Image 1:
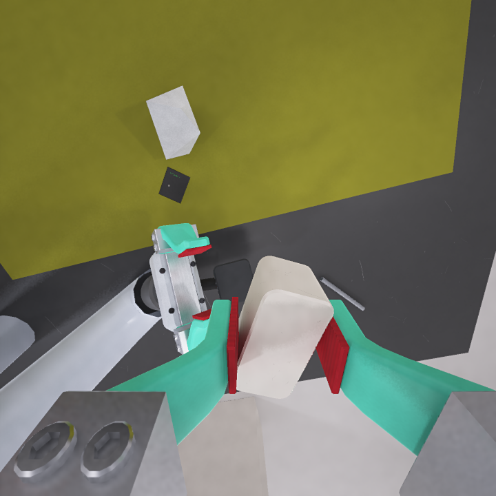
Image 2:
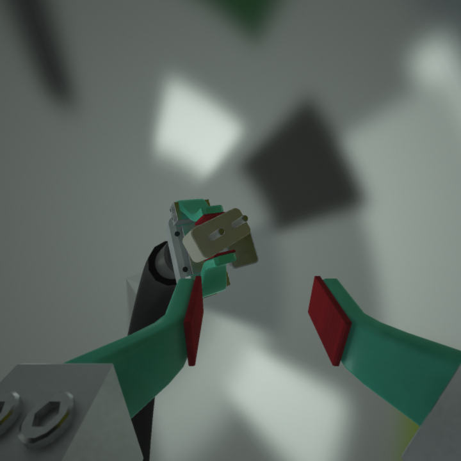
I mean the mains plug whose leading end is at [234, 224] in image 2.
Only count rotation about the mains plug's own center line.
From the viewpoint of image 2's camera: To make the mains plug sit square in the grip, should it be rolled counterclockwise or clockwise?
clockwise
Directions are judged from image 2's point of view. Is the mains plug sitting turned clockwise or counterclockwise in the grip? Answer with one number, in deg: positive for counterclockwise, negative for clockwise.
17
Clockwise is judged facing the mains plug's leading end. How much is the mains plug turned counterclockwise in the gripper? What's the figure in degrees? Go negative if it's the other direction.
17
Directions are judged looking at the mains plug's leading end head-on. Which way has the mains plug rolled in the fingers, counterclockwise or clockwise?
counterclockwise
